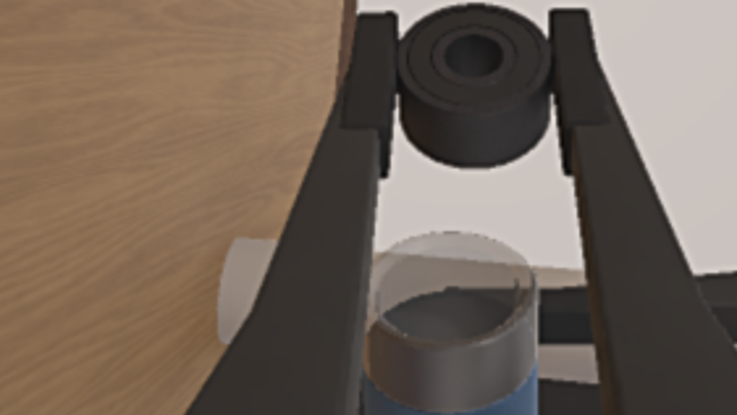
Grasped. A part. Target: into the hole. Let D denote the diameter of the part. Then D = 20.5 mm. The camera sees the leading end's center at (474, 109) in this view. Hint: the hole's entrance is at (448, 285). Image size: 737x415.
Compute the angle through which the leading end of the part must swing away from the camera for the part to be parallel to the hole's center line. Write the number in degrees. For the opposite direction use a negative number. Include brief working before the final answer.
If it were straight, the part would be seen about 59° from end-on
It's seen about 43° from end-on
Its back end leans 59 - 43 = 16° nearer to the camera, so its leading end points further from the camera
Final answer: -16
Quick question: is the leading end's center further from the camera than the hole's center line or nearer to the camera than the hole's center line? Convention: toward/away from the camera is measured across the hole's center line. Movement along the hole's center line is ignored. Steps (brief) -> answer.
Leading end at (474, 109), hole at (448, 285)
Gap along the axis ≈ 31.3 mm
Pushed straight in, it lands at (478, 301)
Its miss has a component of 16.9 px nearer to the camera
Scale that way ≈ 4.61 px/mm
Offset = 16.9 / 4.61 = 3.7 mm
Final answer: Nearer
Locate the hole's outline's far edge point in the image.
(447, 240)
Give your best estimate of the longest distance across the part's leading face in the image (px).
152 px
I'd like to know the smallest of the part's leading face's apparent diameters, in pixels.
114 px
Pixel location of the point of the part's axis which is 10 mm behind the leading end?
(473, 56)
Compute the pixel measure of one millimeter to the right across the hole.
6.9
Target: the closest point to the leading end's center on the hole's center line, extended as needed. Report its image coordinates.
(442, 96)
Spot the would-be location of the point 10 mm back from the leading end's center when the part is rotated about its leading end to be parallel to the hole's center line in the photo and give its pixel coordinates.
(473, 43)
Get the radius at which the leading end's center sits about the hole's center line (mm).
5.6 mm
